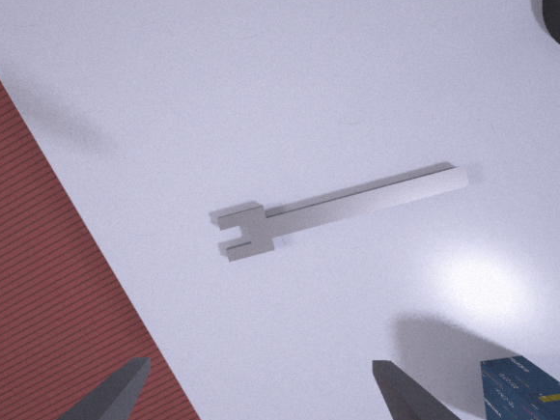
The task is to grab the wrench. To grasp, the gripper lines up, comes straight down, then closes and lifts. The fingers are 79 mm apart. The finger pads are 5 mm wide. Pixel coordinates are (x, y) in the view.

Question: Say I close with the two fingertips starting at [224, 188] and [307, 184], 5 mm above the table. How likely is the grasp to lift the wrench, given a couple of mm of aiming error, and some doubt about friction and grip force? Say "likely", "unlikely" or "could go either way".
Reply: unlikely
